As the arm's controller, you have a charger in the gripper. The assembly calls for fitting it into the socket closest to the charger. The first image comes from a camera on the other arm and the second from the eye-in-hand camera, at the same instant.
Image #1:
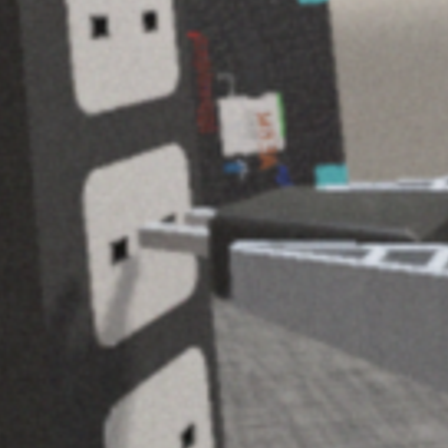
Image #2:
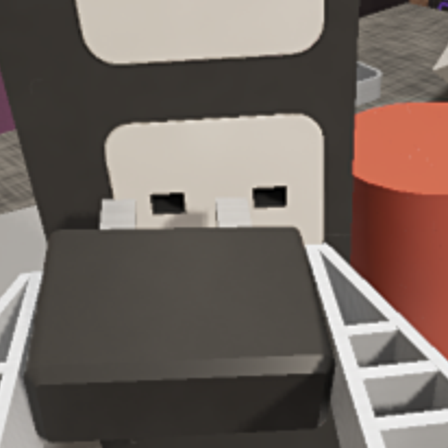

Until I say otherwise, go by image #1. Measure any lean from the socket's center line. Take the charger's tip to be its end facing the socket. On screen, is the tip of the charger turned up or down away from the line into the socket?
up
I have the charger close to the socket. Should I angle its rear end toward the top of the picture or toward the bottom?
Top
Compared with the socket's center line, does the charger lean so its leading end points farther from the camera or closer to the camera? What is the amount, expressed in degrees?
Closer, 4°
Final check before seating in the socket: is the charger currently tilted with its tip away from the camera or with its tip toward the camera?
It is tilted with its tip 4° toward the camera.
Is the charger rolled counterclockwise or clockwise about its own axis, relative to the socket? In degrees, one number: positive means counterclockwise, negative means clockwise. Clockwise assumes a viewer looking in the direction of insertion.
-5
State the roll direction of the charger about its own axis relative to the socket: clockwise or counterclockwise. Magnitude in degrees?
Clockwise, 5°
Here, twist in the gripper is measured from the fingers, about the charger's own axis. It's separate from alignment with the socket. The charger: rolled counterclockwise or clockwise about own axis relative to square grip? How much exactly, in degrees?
Clockwise, 5°
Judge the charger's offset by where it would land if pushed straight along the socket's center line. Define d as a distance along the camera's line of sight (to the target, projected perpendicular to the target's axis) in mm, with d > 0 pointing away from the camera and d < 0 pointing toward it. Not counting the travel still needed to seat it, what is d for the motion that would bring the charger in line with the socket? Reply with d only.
9
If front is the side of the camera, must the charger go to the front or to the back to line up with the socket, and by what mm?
To the back, 9 mm.
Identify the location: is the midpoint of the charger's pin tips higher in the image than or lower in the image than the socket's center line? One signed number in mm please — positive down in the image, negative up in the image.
-3
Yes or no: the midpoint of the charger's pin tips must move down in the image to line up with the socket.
Yes
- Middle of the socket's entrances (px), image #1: (145, 238)
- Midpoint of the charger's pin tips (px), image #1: (166, 226)
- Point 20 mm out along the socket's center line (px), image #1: (226, 244)
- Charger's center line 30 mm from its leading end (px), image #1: (307, 242)
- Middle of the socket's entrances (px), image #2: (219, 200)
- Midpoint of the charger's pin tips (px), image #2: (175, 206)
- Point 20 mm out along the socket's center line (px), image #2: (219, 250)
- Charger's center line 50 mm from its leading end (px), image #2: (183, 385)
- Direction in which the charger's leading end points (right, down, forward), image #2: [-0.12, -0.66, 0.74]
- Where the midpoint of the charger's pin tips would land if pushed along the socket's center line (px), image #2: (178, 181)
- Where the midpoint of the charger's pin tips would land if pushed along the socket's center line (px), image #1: (124, 223)
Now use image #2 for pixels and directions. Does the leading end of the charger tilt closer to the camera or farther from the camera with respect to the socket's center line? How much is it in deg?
Closer, 3°
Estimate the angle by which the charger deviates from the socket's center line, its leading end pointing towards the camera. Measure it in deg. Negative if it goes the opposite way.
+3
